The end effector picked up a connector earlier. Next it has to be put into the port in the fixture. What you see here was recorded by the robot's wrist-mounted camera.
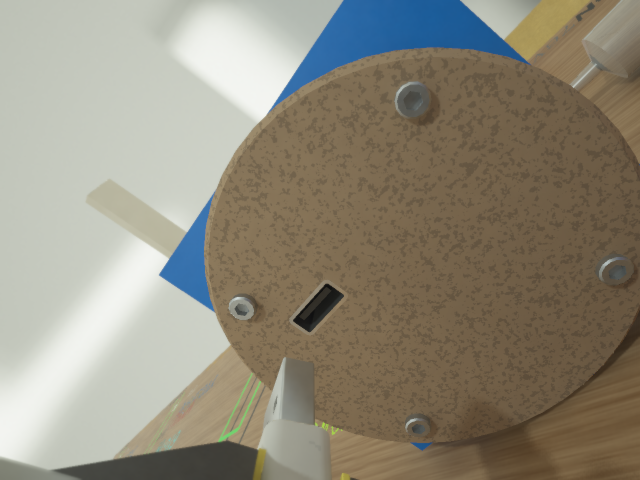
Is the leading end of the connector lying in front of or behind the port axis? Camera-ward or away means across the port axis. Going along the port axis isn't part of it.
in front
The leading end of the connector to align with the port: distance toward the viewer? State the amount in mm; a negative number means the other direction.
-3.3
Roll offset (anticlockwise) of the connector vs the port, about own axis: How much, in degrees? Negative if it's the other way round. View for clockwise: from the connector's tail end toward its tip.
20
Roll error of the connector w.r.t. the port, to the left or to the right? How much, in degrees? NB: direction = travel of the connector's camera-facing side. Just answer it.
20° left
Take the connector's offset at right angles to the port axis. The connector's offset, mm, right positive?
-2.0 mm
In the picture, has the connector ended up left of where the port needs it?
Yes
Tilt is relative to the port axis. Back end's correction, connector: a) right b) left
b
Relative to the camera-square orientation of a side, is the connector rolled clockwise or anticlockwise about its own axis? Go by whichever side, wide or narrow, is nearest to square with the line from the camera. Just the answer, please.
clockwise
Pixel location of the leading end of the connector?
(288, 389)
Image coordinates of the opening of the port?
(318, 308)
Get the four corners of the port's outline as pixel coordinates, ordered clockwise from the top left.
(326, 282), (345, 295), (309, 332), (292, 320)
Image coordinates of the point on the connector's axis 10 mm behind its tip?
(285, 449)
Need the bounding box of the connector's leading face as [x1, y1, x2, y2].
[264, 355, 314, 420]
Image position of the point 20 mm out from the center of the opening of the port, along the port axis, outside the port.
(304, 373)
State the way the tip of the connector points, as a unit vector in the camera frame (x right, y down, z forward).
[-0.02, -0.44, 0.90]
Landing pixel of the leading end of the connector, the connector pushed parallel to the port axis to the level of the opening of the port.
(311, 292)
